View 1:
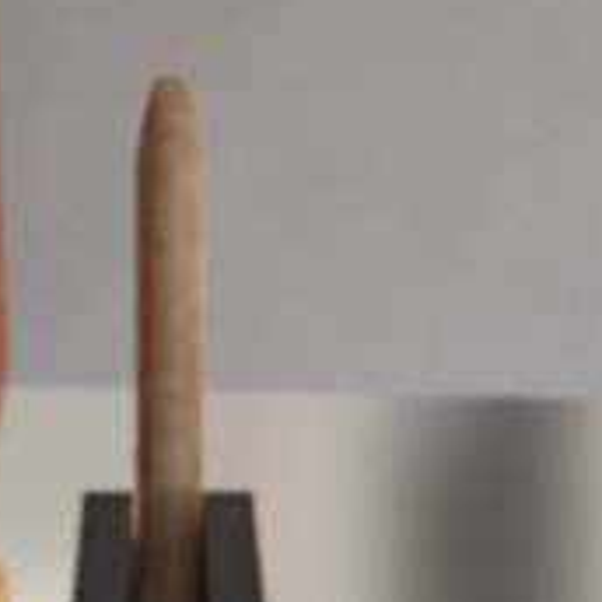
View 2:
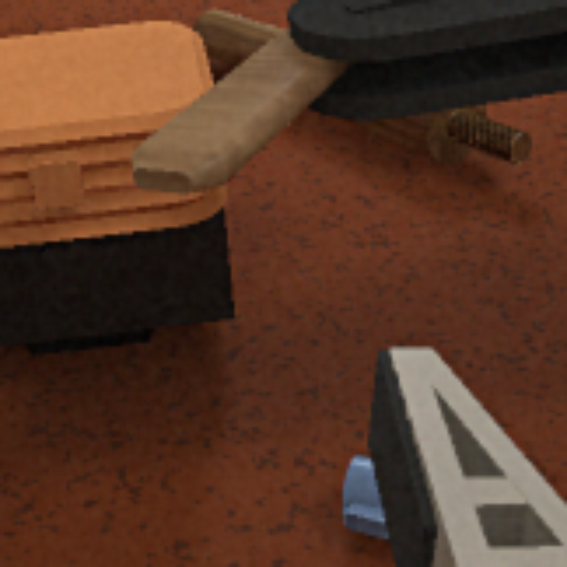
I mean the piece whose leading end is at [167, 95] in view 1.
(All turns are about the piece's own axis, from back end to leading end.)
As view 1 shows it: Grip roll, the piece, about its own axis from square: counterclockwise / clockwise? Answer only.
clockwise
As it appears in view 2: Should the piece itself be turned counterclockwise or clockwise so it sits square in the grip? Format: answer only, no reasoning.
clockwise
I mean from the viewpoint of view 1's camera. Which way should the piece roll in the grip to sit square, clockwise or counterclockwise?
counterclockwise
